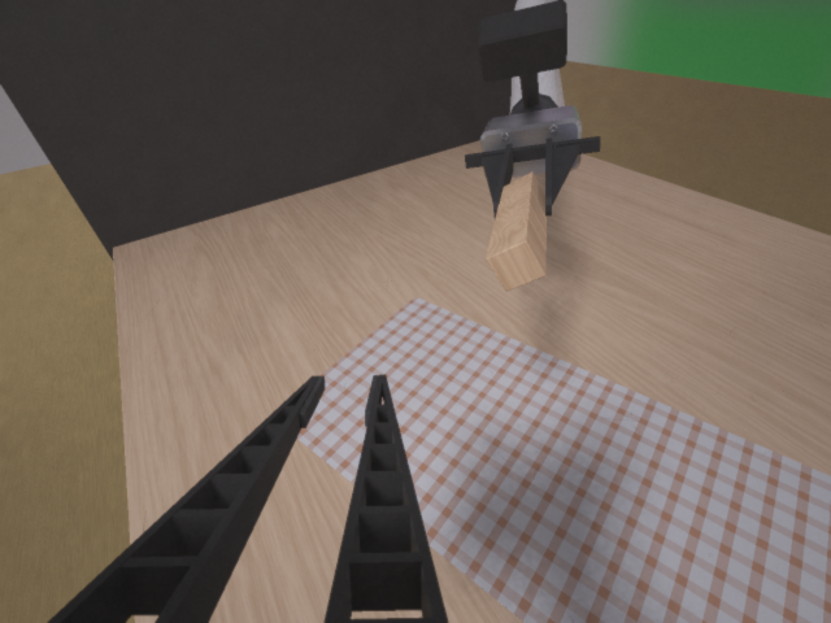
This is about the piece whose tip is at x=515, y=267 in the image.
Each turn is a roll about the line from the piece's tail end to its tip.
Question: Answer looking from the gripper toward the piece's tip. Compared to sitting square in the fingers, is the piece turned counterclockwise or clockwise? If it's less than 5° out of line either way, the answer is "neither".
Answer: clockwise

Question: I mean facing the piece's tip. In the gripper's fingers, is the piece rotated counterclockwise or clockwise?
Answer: counterclockwise

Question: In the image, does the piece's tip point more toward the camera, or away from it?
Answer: toward
